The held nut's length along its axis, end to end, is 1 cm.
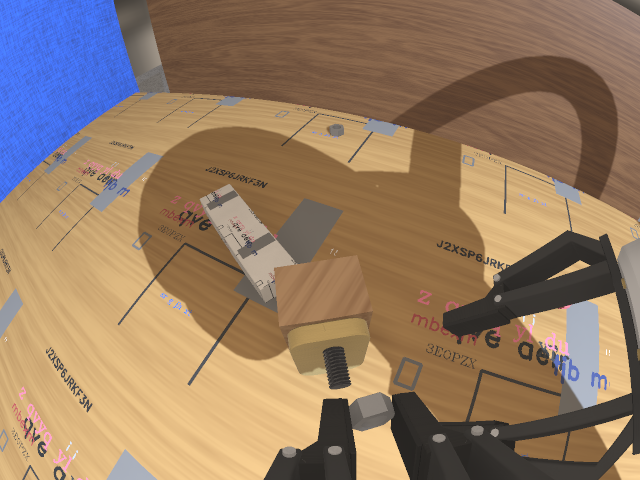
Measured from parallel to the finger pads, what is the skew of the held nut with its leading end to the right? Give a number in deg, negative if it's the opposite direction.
-12
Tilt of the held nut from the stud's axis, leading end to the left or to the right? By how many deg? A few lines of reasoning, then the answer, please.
Leading end at [367, 403]
10 mm back along its center line: [374, 421]
If it were straight, that would be at [372, 423]
The difference has a component of 2.3 px to the right
At about 2.19 px/mm, that's 2.3 / 2.19 = 1.1 mm
Its tail end leans asin(1.1 / 10) = 6° that way, so its leading end points to the left
=> 6 degrees left
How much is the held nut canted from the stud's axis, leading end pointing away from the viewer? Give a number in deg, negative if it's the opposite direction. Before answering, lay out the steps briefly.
If it were straight, the held nut would be seen about 83° from end-on
It's seen about 69° from end-on
Its tail end leans 83 - 69 = 14° toward the viewer, so its leading end points away from the viewer
=> 14
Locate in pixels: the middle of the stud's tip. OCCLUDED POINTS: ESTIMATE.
[340, 386]
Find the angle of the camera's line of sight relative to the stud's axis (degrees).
79
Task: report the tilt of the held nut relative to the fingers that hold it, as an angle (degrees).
38
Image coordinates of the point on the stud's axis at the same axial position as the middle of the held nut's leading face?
[345, 410]
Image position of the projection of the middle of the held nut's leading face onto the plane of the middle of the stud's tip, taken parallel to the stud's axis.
[361, 378]
